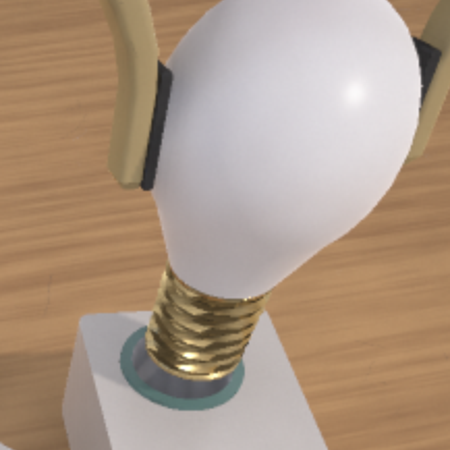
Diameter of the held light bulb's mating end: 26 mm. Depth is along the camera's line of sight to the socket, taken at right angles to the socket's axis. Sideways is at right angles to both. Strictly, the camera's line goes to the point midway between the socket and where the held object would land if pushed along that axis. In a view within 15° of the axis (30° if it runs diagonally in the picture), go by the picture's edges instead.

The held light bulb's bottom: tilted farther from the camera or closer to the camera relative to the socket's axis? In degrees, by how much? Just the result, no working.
0.5° closer

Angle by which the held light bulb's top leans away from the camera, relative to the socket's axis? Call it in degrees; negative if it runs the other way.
0.5

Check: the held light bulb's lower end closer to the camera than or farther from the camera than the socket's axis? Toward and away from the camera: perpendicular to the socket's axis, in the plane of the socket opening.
closer

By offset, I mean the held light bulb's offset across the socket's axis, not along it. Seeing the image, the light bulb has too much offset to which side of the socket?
The right

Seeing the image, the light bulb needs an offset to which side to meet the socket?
The left
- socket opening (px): (182, 362)
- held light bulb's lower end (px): (191, 348)
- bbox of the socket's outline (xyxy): [132, 328, 232, 398]
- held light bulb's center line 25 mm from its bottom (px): (222, 266)
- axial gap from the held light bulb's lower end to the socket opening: 7.6 mm
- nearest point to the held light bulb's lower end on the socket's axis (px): (190, 340)
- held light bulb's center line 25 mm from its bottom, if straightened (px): (221, 266)
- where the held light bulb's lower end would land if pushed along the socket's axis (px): (183, 370)
